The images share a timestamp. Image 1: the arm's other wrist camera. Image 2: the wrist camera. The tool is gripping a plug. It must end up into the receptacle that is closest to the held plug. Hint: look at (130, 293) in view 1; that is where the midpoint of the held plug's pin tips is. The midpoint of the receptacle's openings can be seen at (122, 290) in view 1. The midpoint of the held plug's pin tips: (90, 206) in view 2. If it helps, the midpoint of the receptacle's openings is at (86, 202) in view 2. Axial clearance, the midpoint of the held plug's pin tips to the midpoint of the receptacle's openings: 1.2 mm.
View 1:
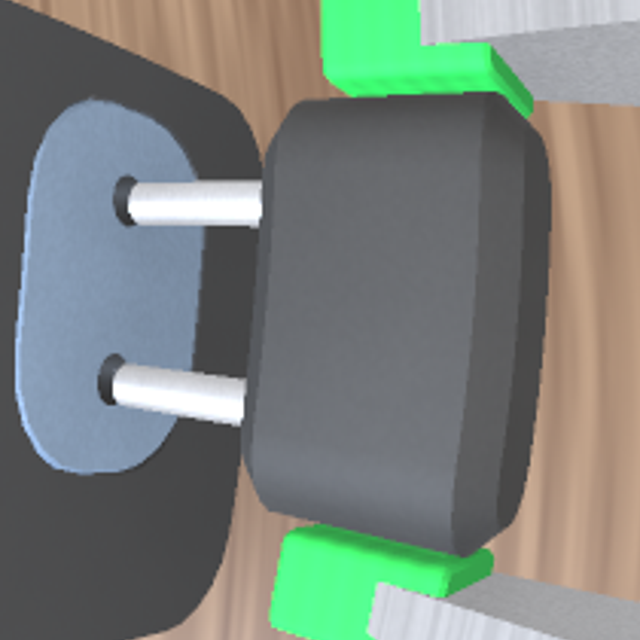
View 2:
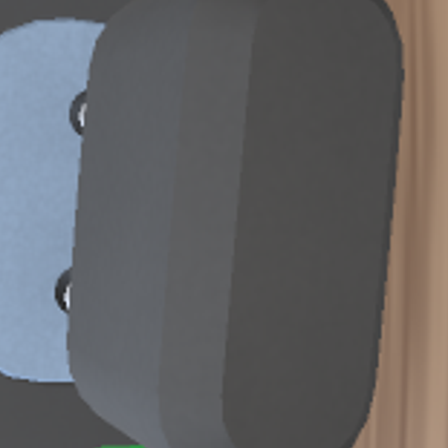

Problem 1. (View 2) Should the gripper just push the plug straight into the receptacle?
Yes. It's lined up and straight, so push it straight in.
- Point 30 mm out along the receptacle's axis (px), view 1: (382, 310)
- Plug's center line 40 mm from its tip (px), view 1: (498, 325)
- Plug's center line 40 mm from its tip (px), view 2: (288, 222)
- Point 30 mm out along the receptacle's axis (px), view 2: (212, 211)
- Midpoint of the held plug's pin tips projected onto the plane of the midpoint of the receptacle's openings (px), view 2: (86, 205)
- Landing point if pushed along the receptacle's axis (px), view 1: (122, 293)
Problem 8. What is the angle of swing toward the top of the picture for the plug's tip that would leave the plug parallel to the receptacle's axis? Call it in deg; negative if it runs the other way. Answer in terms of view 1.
0
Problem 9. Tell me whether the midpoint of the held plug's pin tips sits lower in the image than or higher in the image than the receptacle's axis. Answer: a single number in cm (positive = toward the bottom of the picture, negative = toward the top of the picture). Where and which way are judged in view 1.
0.03
